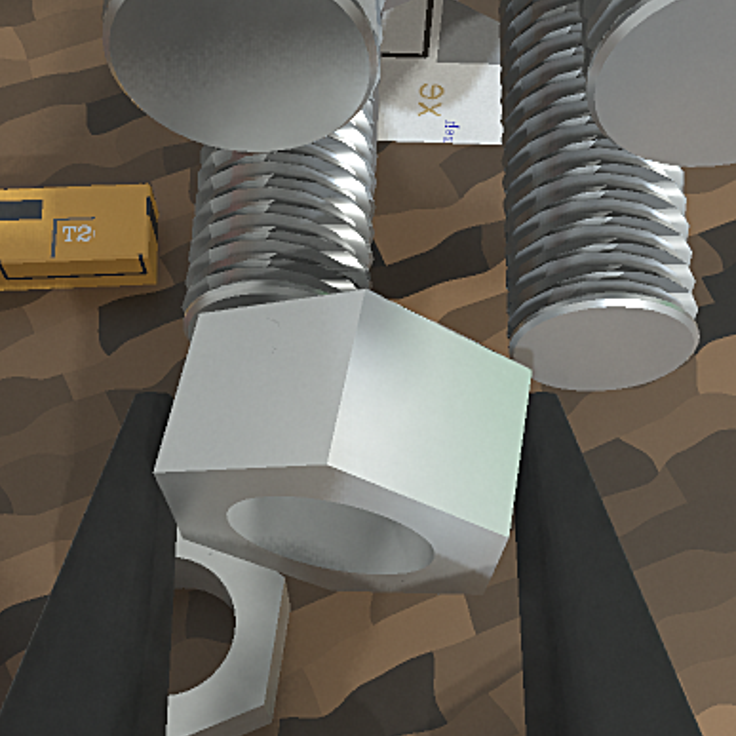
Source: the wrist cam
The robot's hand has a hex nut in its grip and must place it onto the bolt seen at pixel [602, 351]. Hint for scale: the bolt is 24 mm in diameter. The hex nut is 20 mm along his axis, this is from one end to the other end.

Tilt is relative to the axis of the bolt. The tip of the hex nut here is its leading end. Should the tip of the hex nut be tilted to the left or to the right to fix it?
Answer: The tip should be tilted to the left.
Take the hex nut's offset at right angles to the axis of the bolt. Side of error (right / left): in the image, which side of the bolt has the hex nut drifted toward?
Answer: Left
